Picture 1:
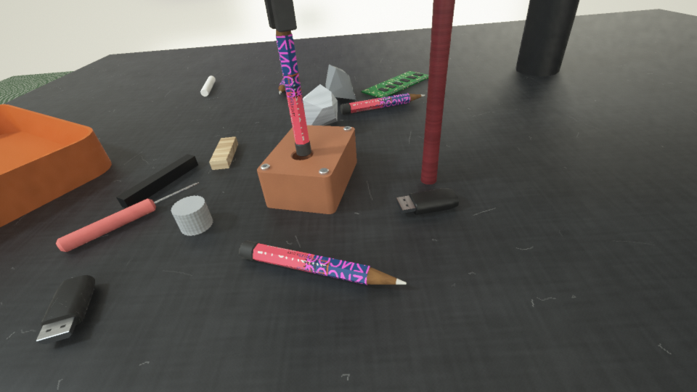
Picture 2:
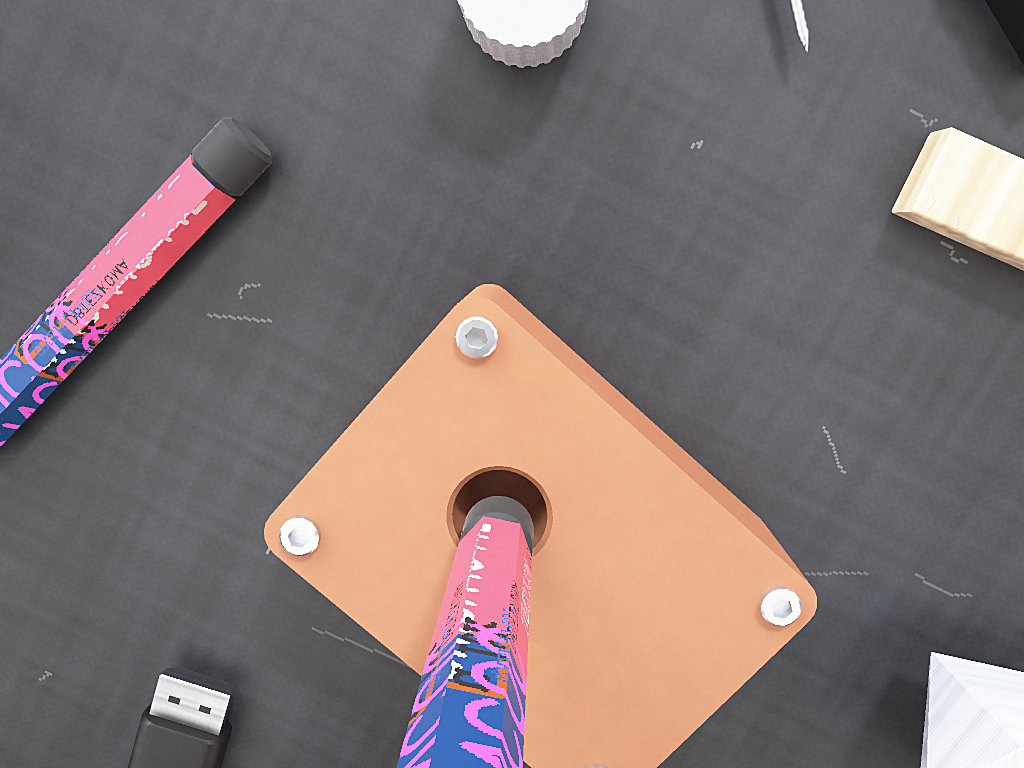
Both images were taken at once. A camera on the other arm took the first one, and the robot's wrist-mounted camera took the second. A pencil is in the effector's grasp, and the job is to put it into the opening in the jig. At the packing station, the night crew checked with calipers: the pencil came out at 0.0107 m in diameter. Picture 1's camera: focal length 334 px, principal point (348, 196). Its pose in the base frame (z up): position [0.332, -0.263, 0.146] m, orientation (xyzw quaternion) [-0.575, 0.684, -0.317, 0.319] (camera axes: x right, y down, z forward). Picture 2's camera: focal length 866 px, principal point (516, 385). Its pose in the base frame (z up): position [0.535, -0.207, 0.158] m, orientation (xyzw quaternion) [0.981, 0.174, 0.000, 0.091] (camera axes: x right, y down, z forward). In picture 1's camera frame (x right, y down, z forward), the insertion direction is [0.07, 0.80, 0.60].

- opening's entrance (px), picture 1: (302, 154)
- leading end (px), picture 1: (304, 153)
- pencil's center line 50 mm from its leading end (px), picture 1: (292, 83)
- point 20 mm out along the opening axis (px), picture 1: (297, 128)
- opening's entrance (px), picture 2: (499, 517)
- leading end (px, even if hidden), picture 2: (499, 527)
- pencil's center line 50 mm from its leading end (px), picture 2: (471, 700)
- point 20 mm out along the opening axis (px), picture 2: (491, 567)
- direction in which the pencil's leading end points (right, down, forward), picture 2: [0.03, -0.18, 0.98]
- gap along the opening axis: 0 mm
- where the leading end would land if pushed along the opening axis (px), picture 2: (499, 526)
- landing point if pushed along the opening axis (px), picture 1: (304, 153)
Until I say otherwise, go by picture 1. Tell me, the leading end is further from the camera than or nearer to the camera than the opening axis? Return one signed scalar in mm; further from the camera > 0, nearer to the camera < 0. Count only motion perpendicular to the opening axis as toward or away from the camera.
0
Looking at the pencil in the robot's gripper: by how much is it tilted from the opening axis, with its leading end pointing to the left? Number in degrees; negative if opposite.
0
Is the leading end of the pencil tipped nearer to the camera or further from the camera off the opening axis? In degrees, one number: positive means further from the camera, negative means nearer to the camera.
0
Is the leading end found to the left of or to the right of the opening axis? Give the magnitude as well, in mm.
right, 1 mm
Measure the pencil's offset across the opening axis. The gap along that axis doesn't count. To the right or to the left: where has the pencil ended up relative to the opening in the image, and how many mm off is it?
To the right, 1 mm
